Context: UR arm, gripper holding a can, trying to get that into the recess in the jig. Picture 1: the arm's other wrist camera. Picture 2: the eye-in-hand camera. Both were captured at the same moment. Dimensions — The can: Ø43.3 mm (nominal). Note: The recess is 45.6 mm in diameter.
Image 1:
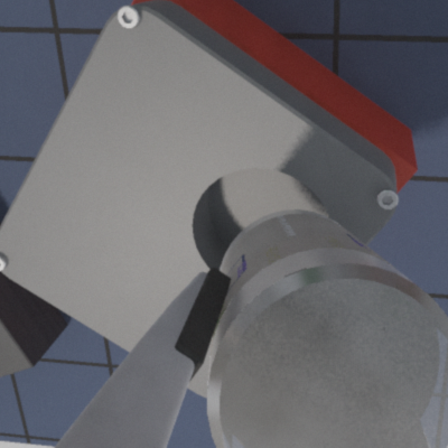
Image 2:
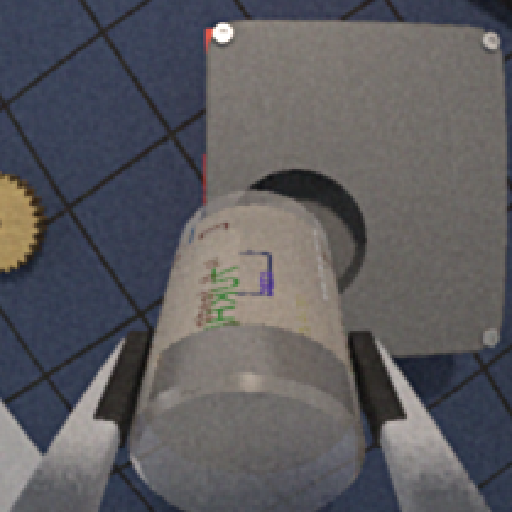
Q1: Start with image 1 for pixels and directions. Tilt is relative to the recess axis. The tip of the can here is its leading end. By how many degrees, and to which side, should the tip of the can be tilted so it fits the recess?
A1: 8° to the right
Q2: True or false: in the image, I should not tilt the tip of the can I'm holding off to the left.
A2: True
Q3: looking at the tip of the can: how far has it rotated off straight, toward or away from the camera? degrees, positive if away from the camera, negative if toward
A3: +22°
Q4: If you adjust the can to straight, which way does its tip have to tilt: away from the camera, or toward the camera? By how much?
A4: Toward the camera, 22 degrees
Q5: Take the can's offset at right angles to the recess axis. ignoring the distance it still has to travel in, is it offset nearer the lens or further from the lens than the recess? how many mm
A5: further from the lens, 1.6 mm
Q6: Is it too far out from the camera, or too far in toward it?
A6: Too far out from the camera, 1.6 mm.
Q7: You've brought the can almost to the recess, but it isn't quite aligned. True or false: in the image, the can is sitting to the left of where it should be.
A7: False
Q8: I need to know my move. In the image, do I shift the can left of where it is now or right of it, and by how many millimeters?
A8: Left of it, 13.7 mm
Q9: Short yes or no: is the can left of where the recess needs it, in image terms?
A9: No
